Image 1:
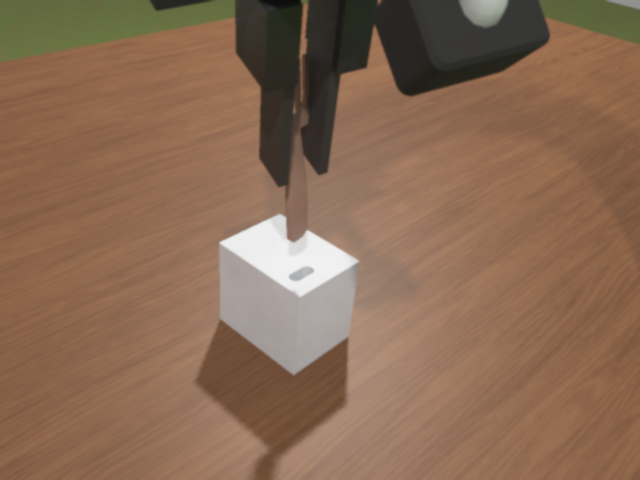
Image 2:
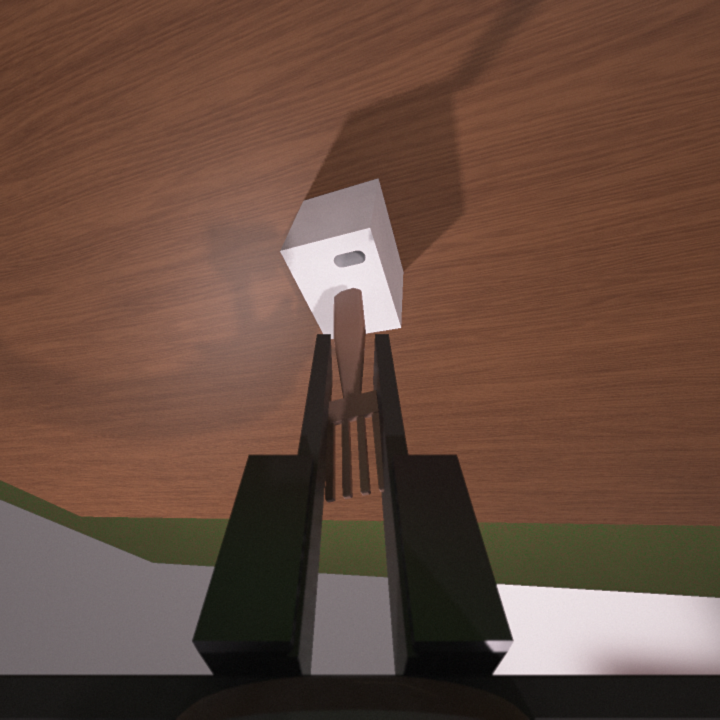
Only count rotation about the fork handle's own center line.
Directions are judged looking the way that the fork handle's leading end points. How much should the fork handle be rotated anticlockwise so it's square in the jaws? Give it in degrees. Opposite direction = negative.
-18
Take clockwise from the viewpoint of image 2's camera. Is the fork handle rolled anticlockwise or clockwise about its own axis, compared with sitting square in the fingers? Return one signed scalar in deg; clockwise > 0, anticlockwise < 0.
-18
